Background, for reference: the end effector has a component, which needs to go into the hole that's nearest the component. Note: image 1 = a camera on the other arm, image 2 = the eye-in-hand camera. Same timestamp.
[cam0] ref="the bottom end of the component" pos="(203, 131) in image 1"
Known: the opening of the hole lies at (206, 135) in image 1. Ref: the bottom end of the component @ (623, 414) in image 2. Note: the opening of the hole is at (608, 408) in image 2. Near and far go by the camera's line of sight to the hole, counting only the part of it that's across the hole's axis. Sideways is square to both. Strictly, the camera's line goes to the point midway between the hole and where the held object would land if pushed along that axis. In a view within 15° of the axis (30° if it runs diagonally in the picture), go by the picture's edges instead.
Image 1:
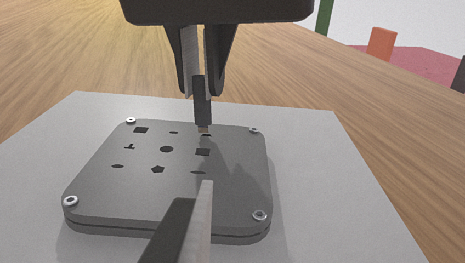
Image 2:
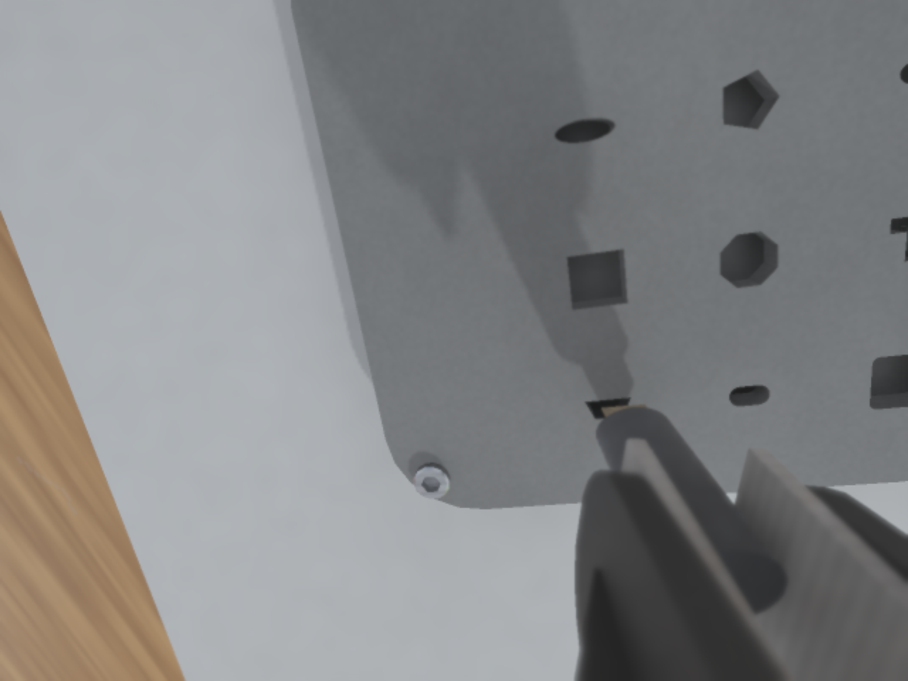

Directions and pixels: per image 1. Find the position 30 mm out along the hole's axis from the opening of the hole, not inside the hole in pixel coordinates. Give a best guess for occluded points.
(208, 78)

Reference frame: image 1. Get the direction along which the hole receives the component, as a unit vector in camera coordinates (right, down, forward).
[-0.07, 0.89, 0.46]

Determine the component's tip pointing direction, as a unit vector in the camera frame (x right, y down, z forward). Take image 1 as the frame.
[0.00, 0.89, 0.45]

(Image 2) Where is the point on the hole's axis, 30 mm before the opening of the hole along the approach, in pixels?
(670, 581)

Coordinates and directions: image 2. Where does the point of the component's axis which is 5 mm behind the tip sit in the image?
(634, 433)

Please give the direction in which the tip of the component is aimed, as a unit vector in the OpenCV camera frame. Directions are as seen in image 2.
[0.05, -0.30, 0.95]

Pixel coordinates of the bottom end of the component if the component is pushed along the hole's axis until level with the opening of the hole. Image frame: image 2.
(620, 408)

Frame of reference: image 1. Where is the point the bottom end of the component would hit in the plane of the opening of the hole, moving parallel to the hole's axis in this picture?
(203, 134)

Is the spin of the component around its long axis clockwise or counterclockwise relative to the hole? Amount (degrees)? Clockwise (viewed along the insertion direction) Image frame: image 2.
clockwise, 2°

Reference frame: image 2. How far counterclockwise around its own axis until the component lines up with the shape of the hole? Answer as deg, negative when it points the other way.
+2

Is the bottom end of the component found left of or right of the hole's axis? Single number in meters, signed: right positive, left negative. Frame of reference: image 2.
+0.001

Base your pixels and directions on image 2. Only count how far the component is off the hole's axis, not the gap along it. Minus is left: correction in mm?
-1 mm

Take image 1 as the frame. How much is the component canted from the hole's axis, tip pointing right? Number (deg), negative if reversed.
+4
